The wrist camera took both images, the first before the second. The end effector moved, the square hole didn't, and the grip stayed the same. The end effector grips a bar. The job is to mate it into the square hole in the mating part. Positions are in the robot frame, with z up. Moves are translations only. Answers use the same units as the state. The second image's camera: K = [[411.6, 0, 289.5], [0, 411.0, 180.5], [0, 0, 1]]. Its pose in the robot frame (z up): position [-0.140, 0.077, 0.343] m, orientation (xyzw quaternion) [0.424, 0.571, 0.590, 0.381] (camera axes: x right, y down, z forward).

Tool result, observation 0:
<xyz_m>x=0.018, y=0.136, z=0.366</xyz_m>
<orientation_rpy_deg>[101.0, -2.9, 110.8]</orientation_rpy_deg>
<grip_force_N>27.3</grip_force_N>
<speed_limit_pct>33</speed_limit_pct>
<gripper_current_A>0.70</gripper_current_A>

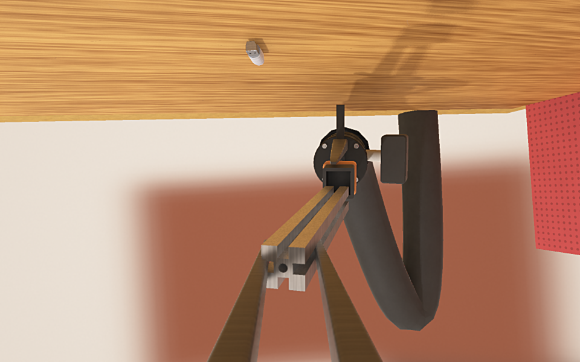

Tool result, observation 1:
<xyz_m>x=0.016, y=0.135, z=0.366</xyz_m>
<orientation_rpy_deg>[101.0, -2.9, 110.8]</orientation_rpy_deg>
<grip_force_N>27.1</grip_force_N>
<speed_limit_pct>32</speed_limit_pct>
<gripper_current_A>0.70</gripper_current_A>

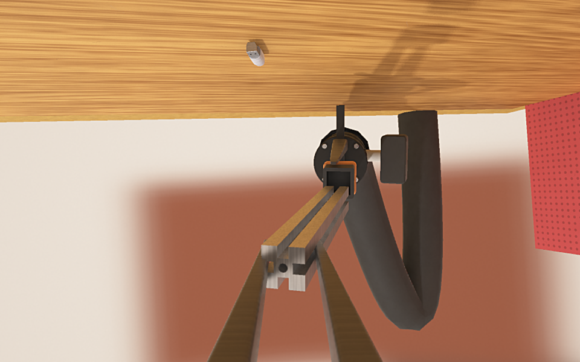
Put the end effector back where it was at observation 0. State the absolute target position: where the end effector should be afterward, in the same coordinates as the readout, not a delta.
x=0.018, y=0.136, z=0.366
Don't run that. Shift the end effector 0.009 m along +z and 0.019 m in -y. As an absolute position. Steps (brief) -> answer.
Now at x=0.016, y=0.135, z=0.366
Move by x=0.000, y=-0.019, z=0.009
x: 0.016 + 0.000 = 0.016
y: 0.135 - 0.019 = 0.116
z: 0.366 + 0.009 = 0.375
Answer: x=0.016, y=0.116, z=0.375
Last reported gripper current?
0.70 A
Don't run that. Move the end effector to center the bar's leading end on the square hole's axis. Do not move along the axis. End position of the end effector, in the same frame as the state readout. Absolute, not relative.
x=0.015, y=0.135, z=0.360
